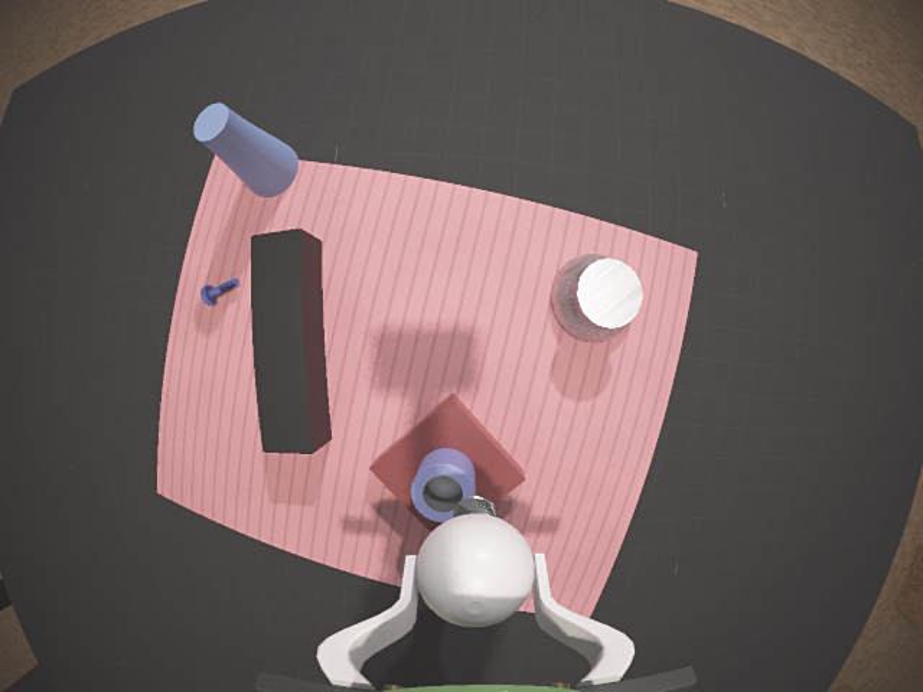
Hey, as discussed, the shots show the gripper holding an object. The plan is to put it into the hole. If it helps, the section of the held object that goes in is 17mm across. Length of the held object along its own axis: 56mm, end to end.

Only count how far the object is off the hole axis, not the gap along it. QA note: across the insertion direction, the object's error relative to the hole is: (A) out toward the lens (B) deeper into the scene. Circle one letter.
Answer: A
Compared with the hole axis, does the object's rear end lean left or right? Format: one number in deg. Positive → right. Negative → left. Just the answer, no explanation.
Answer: 1
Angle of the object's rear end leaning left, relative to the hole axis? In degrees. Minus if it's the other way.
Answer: -1
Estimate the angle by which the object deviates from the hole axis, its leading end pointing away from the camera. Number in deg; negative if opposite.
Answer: -4
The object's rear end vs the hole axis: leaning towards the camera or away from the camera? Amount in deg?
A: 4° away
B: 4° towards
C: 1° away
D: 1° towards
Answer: A
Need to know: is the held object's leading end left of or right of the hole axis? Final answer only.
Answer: right
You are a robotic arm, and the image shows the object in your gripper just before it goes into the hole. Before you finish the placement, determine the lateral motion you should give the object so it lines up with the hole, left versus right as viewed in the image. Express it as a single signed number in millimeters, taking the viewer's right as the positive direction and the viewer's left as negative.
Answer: -14 mm
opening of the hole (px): (442, 494)
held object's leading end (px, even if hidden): (474, 513)
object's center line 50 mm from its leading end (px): (475, 593)
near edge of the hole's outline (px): (444, 476)
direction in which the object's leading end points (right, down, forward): [0.03, -0.09, 1.00]
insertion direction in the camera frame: [0.04, -0.03, 1.00]
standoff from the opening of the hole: 22 mm
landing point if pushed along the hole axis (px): (474, 493)
